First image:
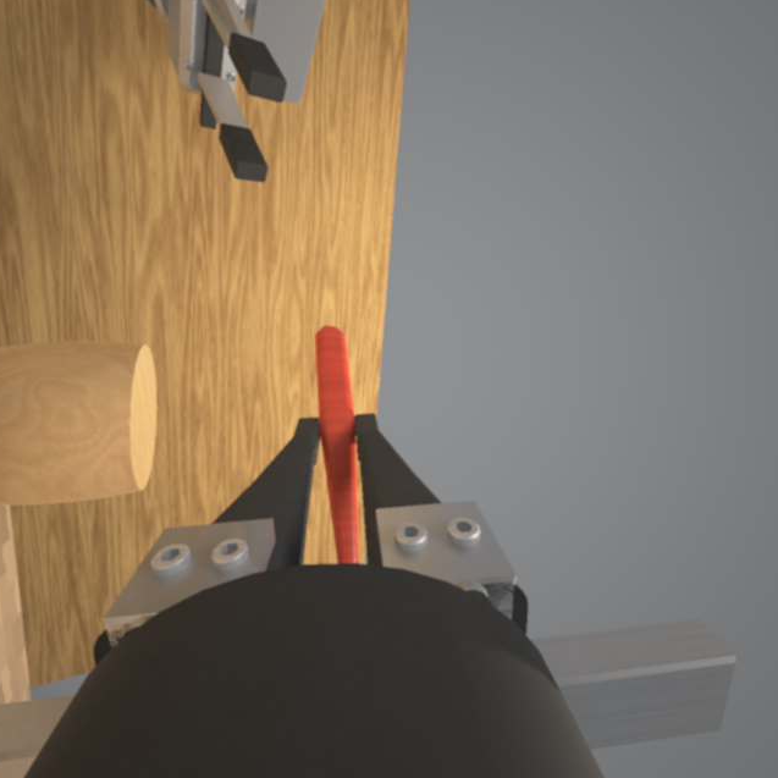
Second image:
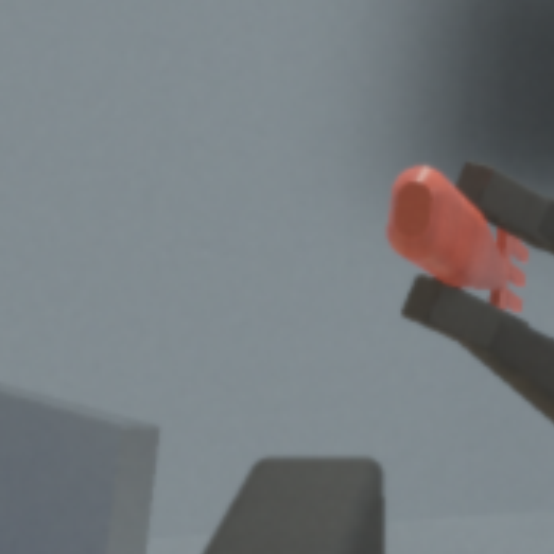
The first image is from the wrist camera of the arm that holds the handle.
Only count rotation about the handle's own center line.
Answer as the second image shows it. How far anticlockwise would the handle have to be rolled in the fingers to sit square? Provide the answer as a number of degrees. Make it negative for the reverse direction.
-16
